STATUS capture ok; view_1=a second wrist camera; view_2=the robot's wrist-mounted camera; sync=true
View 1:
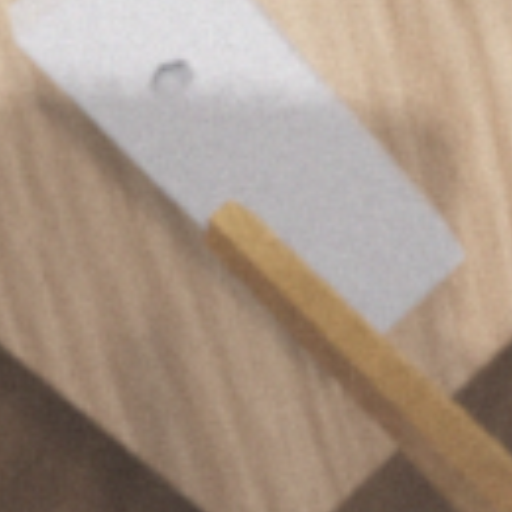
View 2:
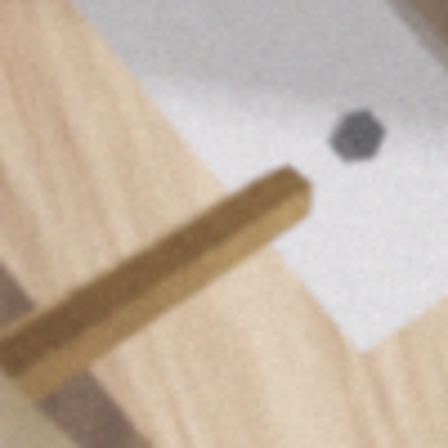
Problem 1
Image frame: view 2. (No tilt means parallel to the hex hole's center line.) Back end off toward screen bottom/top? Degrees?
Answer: Toward screen bottom, 8°
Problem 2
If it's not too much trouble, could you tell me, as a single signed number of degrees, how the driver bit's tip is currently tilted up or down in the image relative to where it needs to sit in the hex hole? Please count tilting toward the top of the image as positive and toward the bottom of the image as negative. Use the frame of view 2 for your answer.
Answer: +8°
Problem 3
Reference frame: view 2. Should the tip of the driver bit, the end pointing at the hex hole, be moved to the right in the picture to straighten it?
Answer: No
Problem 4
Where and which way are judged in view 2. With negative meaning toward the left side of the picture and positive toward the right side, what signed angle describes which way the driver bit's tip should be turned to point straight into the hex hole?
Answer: -12°
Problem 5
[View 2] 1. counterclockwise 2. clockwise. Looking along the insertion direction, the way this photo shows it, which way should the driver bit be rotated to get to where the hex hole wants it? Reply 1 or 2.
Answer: 2
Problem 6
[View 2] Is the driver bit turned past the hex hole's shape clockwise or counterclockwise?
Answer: counterclockwise
